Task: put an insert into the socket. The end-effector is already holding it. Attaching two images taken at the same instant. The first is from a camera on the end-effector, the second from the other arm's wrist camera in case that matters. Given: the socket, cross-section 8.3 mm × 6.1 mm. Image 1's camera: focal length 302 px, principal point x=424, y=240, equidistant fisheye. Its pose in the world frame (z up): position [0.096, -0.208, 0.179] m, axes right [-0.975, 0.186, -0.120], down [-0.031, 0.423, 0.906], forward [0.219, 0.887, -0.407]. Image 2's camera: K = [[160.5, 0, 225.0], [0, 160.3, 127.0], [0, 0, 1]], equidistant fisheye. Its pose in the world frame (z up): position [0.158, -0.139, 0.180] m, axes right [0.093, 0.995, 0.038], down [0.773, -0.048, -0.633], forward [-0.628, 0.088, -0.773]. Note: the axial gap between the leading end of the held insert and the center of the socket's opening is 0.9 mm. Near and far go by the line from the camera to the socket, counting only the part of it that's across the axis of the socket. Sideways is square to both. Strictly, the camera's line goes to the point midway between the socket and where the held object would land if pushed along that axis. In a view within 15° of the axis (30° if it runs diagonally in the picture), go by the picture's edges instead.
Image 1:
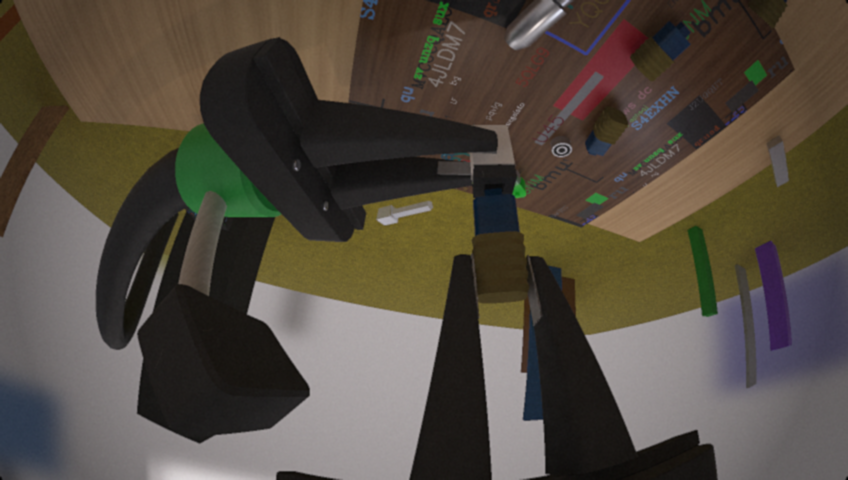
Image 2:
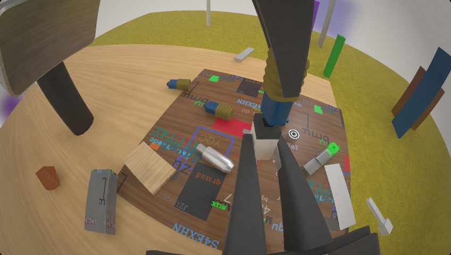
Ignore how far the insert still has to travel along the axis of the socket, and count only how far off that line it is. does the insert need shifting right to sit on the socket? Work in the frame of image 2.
no

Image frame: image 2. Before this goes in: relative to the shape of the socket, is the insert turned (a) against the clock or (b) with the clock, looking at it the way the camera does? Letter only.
a

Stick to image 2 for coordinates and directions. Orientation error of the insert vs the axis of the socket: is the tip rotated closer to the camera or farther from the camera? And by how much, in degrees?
0°

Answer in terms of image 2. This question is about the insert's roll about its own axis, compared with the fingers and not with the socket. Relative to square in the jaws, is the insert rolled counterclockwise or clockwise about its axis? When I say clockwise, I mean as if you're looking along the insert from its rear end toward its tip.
Counterclockwise
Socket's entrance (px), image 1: x=494, y=187
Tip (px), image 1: x=493, y=192
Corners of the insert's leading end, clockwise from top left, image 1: x=484, y=189, x=501, y=188, x=502, y=194, x=485, y=196
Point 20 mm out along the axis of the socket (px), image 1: x=498, y=230
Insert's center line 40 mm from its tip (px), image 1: x=501, y=284
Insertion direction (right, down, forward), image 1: [0.02, -0.91, 0.42]
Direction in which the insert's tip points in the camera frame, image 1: [0.02, -0.91, 0.42]
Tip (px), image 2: x=270, y=121
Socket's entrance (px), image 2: x=267, y=122
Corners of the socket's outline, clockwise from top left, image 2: x=262, y=117, x=270, y=118, x=273, y=127, x=264, y=126
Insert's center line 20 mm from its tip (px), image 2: x=278, y=95
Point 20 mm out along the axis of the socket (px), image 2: x=275, y=96
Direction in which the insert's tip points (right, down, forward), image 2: [-0.04, 0.70, 0.71]
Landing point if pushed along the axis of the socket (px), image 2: x=270, y=122
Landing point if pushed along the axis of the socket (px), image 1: x=493, y=190
